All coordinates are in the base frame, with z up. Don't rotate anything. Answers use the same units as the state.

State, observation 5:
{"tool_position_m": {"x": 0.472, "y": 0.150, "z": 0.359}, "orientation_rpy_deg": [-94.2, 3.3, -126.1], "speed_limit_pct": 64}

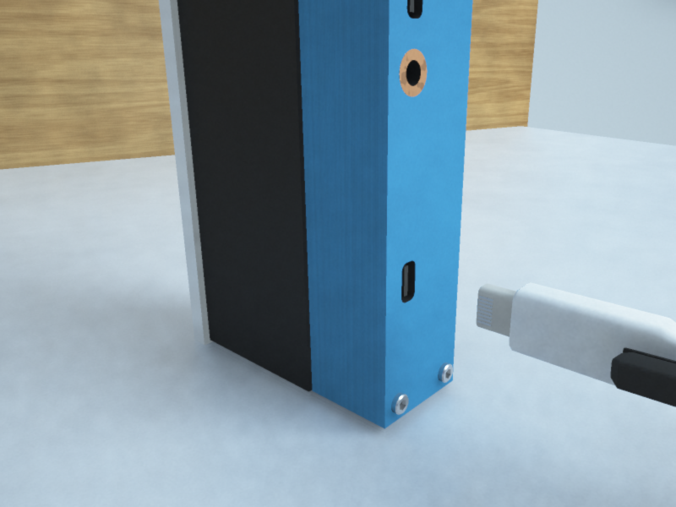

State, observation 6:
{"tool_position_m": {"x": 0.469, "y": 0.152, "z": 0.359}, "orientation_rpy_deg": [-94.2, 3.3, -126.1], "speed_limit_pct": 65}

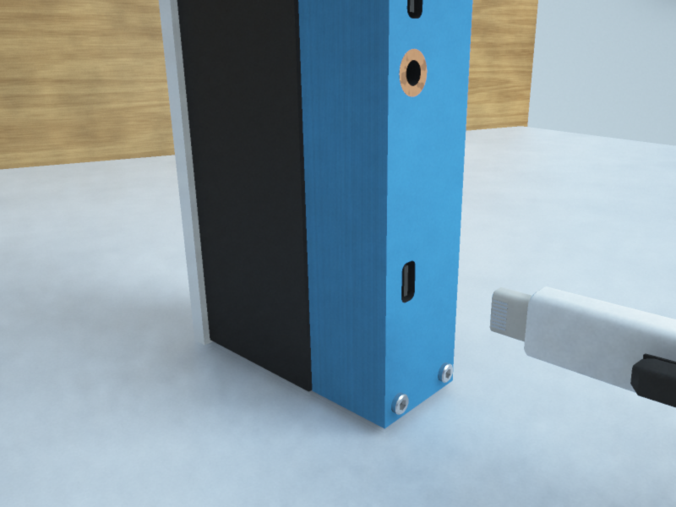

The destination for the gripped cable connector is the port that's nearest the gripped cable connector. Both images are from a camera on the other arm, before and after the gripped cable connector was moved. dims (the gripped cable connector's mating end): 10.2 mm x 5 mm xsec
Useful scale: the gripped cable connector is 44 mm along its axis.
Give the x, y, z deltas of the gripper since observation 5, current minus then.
{"x": -0.003, "y": 0.002, "z": 0.000}
